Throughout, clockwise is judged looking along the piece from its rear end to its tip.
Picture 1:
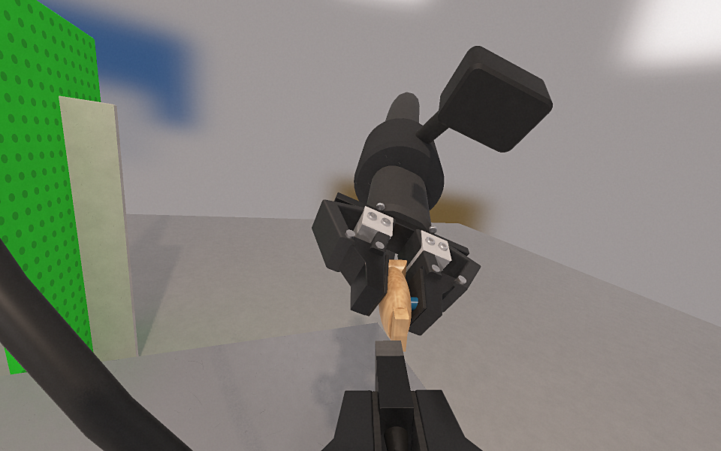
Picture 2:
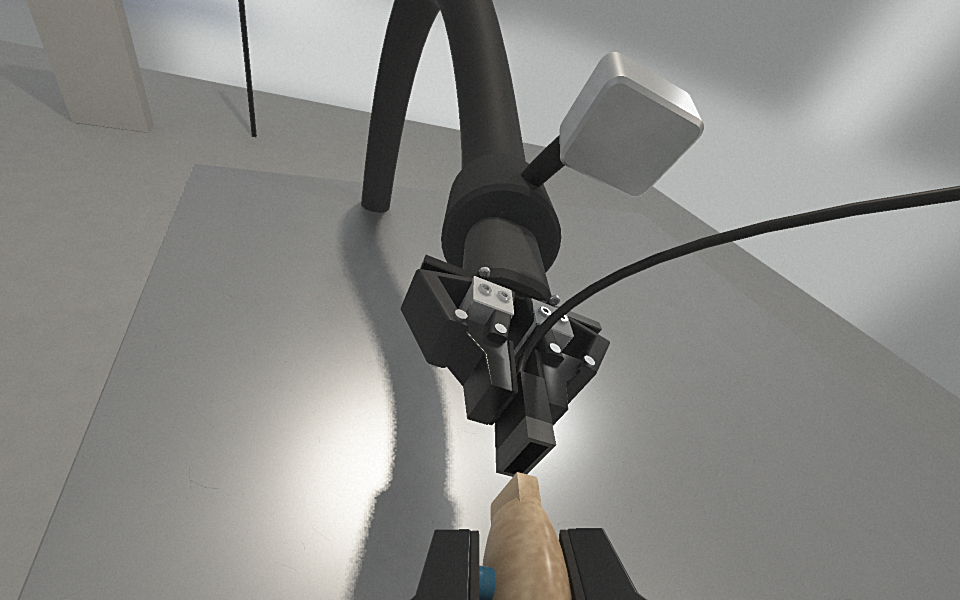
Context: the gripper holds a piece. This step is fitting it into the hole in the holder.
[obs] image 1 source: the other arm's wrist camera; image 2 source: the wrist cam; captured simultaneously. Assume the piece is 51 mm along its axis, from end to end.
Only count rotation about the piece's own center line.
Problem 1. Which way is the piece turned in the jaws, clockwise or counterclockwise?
Clockwise
